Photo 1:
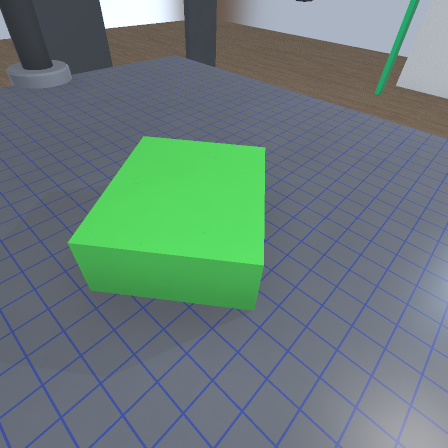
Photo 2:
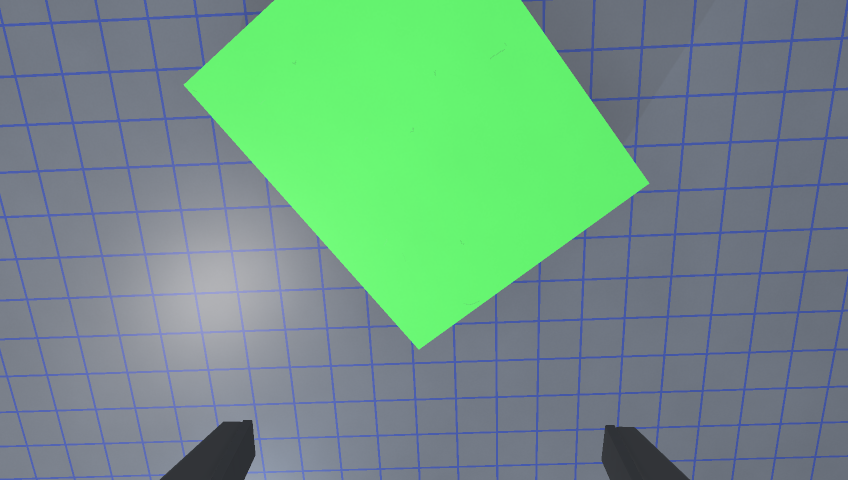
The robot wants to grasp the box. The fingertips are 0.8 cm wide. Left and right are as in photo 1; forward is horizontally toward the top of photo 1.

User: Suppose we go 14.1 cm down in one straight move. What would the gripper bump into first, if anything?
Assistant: The box
